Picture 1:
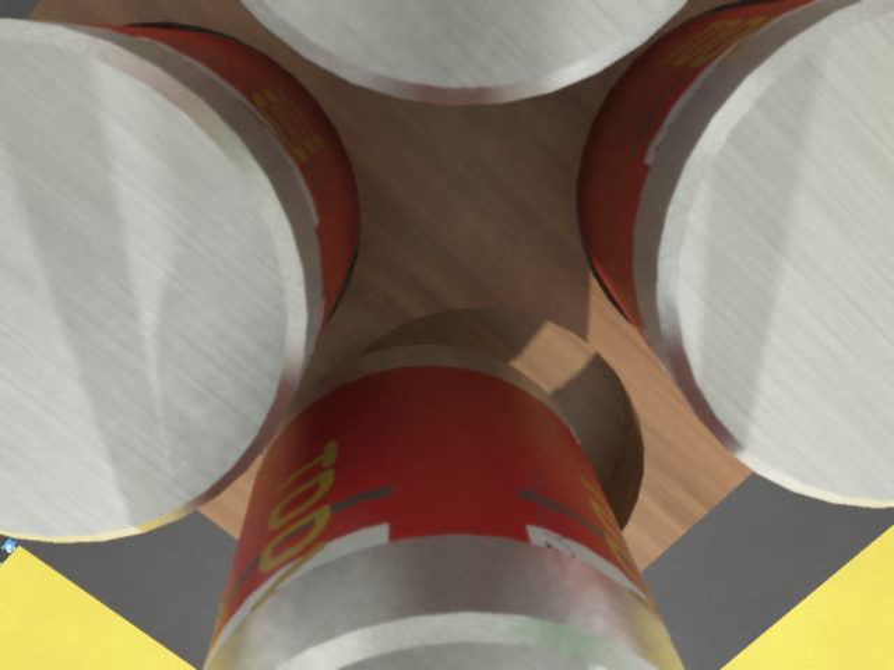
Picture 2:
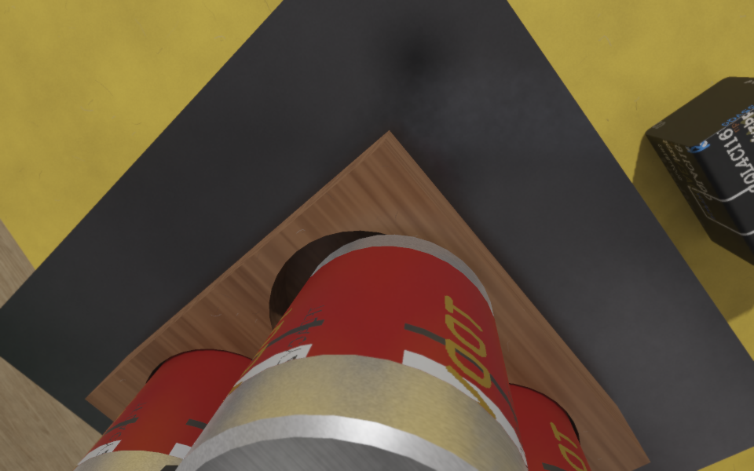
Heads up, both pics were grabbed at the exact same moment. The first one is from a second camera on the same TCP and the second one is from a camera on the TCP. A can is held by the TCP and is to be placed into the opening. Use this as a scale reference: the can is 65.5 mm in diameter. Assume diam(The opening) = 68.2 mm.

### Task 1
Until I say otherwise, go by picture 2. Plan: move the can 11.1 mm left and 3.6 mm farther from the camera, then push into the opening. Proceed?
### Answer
Not yet. Tilt the can's tail end 4° right and 2° farther from the camera, pivoting on its leading end. Then make that move, and slide it straight in.
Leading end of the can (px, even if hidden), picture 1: [422, 493]
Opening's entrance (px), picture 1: [477, 467]
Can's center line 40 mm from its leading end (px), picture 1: [433, 623]
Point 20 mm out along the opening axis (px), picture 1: [481, 517]
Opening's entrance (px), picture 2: [363, 320]
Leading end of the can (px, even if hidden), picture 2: [394, 323]
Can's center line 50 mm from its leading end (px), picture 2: [372, 435]
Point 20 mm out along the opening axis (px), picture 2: [355, 355]
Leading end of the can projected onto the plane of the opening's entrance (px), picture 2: [395, 316]
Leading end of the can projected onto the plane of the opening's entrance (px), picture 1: [423, 483]
